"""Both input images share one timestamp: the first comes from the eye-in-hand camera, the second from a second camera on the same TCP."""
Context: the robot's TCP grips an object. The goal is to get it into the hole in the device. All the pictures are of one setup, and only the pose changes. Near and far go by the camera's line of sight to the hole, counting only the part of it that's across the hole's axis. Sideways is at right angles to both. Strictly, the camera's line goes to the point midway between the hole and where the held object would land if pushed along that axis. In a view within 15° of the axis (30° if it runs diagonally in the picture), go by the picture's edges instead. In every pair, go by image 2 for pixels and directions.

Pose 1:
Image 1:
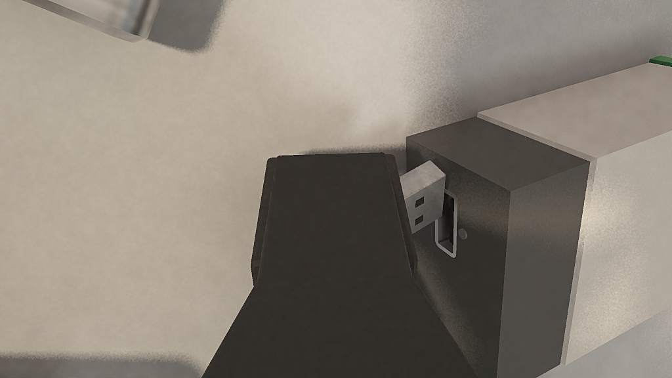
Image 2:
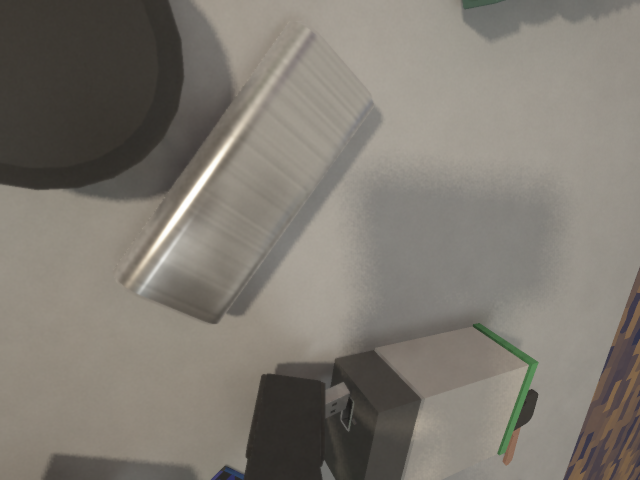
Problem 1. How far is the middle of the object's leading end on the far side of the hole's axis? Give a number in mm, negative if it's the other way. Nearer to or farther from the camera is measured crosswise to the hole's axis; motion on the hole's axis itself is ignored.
-6.3
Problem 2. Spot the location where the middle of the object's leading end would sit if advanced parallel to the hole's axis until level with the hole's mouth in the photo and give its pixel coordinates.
(351, 393)
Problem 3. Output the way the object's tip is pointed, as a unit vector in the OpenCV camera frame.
[0.88, -0.25, 0.40]

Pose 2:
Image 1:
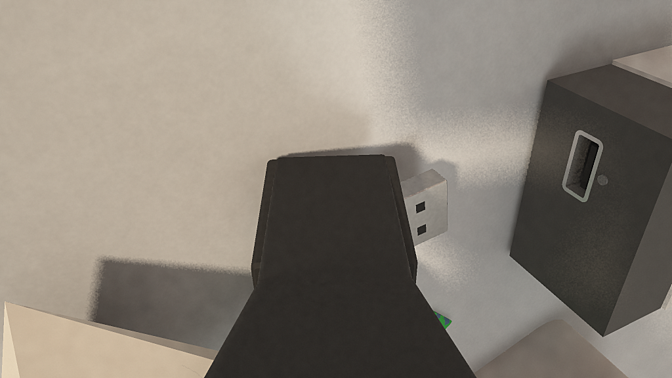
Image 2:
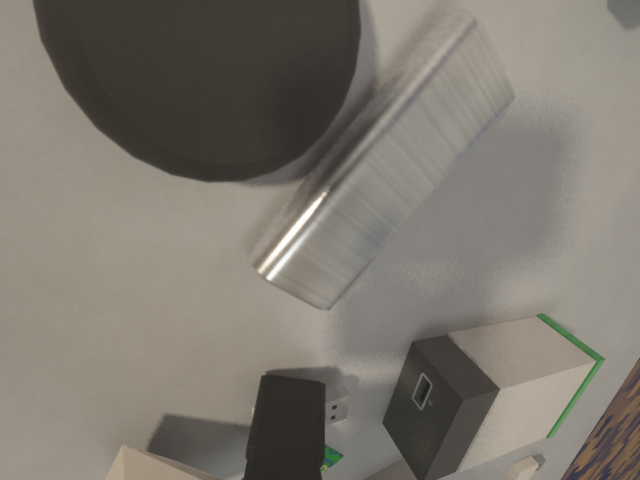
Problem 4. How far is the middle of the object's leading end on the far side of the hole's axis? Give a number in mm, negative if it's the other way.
2.3
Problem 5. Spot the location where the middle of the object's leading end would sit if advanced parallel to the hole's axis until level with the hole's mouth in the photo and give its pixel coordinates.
(415, 384)
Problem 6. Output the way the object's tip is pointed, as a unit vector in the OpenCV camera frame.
[0.91, -0.15, 0.38]

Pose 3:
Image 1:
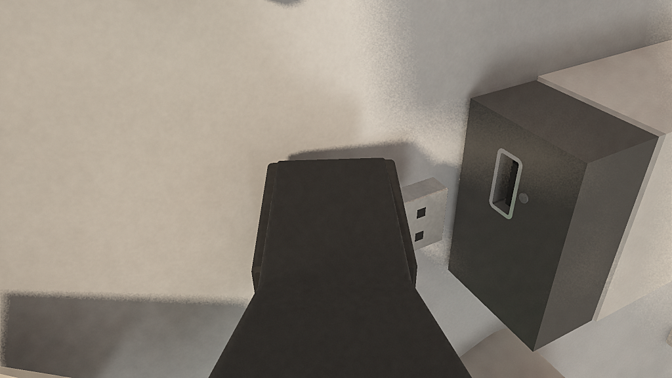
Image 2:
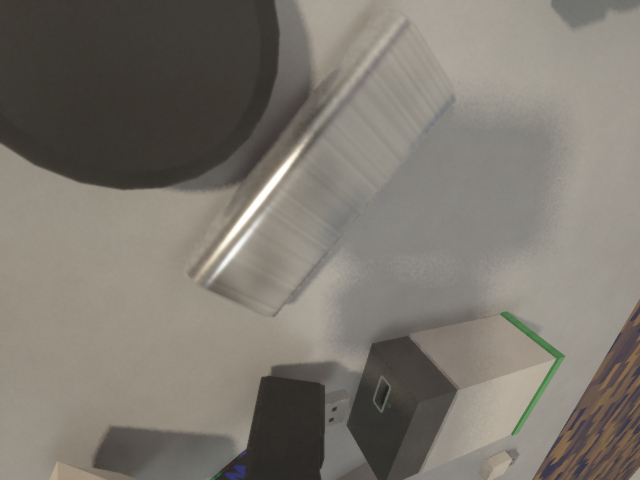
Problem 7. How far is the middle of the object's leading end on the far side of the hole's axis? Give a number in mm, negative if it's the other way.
0.0
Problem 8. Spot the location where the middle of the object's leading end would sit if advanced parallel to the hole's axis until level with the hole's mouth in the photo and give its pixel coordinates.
(381, 394)
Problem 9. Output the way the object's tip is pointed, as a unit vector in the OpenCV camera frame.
[0.88, -0.05, 0.48]

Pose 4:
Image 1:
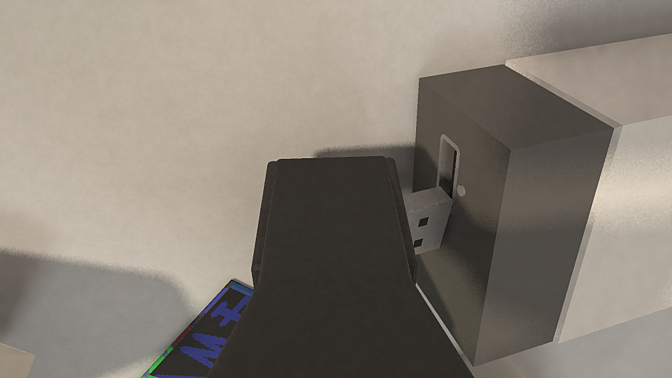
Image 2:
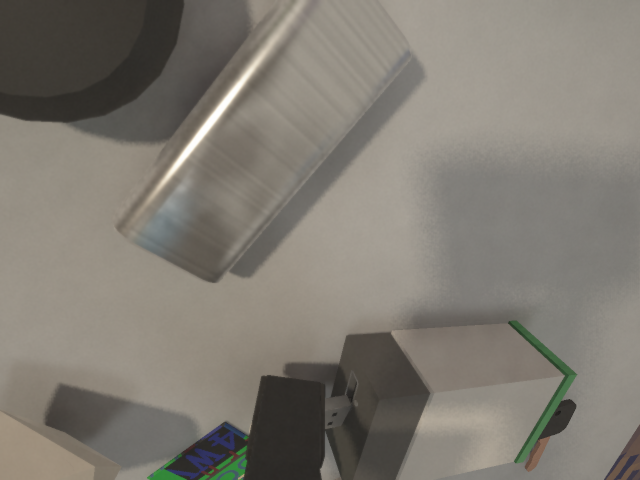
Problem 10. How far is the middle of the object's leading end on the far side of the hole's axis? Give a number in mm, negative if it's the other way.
6.7
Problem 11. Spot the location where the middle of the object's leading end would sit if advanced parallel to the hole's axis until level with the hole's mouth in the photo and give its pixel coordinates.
(346, 410)
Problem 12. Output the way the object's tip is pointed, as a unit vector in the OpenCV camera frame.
[0.89, 0.03, 0.46]

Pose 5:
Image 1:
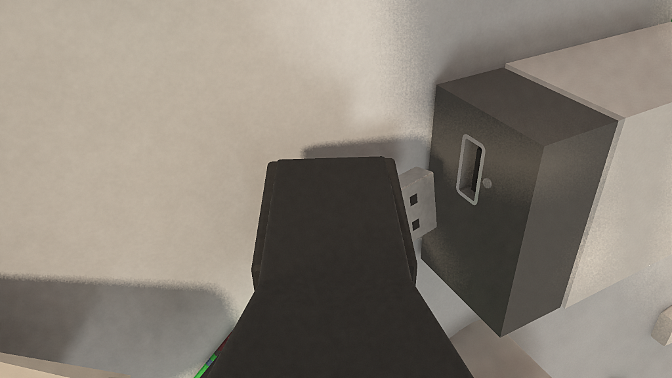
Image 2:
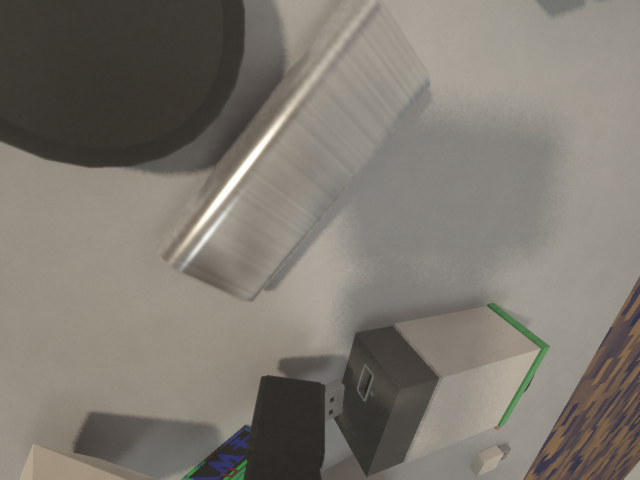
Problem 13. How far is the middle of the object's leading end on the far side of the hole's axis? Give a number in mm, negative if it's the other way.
1.0
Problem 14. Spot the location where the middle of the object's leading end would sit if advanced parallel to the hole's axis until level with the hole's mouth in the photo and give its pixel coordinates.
(365, 388)
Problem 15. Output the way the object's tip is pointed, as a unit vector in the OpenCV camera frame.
[0.78, -0.16, 0.61]
